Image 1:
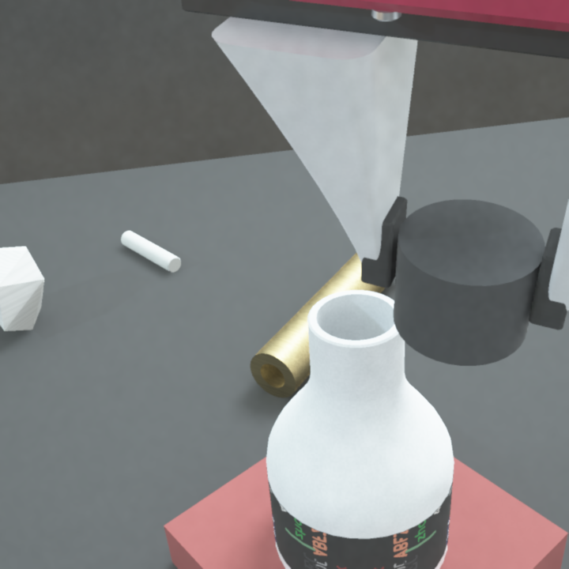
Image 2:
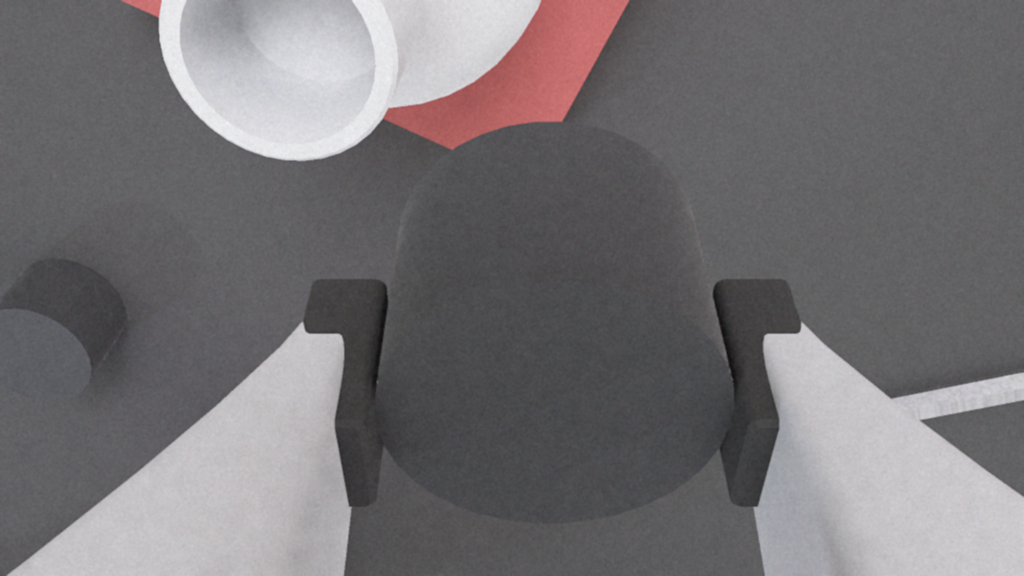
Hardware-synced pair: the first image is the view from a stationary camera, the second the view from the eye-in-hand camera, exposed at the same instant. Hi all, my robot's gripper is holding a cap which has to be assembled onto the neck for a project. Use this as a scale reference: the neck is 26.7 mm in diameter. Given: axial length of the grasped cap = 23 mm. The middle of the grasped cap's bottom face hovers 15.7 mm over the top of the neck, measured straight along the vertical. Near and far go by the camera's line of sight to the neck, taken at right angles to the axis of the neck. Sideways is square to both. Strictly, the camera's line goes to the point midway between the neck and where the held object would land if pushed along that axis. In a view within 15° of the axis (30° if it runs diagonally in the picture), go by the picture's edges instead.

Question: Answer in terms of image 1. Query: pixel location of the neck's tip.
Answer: (356, 316)
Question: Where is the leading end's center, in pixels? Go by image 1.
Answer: (459, 319)
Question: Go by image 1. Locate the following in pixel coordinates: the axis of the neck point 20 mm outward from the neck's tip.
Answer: (354, 253)
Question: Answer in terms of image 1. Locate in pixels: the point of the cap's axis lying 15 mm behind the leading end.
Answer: (466, 269)
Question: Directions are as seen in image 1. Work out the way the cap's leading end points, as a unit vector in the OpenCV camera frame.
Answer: [0.05, 0.76, 0.64]
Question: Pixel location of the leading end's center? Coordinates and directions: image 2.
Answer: (546, 247)
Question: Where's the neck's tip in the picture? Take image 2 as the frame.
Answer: (277, 54)
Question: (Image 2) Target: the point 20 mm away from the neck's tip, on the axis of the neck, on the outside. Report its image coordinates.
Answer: (220, 134)
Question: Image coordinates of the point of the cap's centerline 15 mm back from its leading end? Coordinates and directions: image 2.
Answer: (550, 349)
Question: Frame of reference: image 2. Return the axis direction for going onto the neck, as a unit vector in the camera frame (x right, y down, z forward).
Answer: [0.07, -0.57, 0.82]
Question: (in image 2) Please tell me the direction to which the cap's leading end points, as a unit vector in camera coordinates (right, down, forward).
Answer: [0.00, -0.66, 0.76]
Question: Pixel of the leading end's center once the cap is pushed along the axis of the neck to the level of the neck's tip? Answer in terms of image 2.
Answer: (552, 175)
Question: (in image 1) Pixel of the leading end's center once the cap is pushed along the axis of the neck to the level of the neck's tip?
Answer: (455, 371)
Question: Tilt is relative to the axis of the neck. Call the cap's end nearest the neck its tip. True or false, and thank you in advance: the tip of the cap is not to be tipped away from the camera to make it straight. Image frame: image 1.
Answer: True
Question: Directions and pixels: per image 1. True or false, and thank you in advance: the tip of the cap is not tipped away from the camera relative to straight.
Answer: False
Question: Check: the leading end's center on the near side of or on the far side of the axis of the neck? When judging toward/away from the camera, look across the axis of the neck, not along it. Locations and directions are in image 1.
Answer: Near side
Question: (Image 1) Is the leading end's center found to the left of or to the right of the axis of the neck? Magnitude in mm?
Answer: 26 mm right
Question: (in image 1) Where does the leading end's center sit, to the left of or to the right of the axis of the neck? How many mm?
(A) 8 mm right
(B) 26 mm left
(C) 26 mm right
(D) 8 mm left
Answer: C
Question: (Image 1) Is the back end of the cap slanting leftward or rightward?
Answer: It slants rightward.
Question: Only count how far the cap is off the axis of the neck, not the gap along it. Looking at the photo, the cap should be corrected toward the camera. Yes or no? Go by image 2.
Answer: Yes
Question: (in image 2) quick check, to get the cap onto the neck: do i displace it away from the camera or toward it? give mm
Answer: toward the camera, 2 mm
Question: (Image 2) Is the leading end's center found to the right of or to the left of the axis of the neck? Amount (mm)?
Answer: 34 mm right
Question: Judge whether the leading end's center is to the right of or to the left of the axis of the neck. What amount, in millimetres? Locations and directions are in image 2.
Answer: 34 mm right
